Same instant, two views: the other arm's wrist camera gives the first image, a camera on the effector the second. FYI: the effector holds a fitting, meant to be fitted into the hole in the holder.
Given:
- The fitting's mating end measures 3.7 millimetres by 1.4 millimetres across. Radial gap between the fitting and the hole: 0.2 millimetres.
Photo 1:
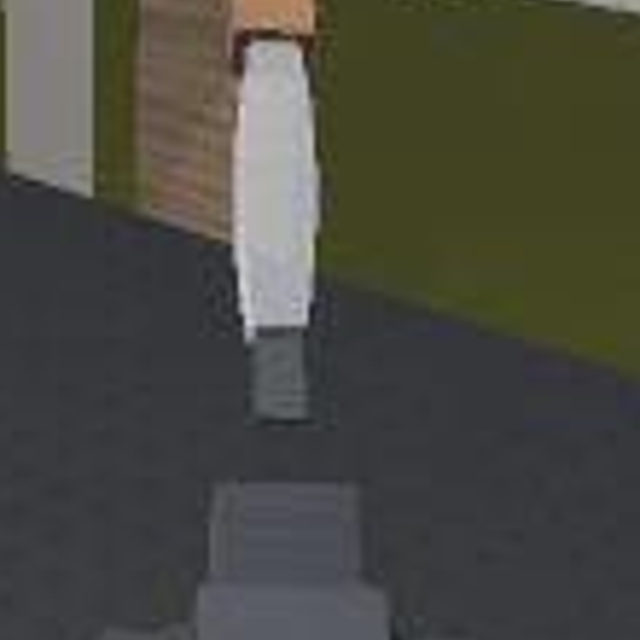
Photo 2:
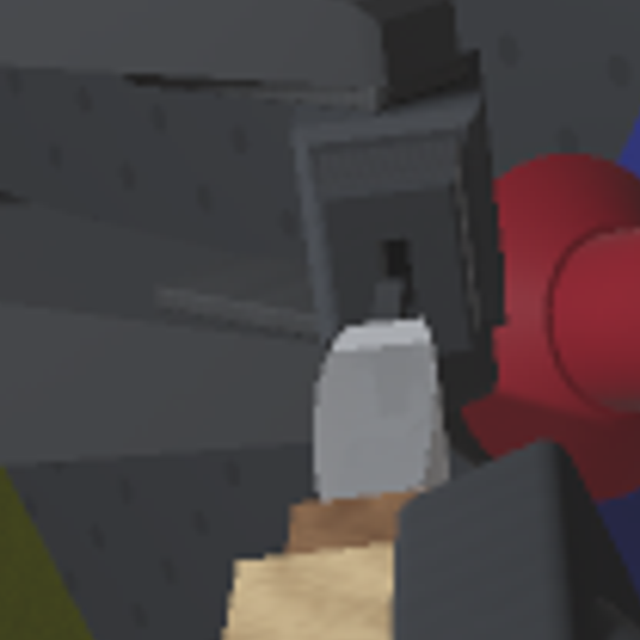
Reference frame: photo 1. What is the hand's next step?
It's lined up and straight, so guide it straight in.
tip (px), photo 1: (279, 421)
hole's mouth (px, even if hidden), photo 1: (281, 502)
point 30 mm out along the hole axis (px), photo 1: (273, 159)
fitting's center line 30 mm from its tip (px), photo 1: (272, 90)
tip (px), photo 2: (393, 314)
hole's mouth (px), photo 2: (396, 275)
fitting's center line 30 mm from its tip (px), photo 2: (378, 537)
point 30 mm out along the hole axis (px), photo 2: (382, 478)
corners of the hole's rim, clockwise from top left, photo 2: (376, 241), (407, 237), (416, 309), (385, 313)
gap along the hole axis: 6.7 mm
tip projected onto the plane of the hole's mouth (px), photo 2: (396, 275)
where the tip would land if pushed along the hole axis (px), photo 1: (281, 502)
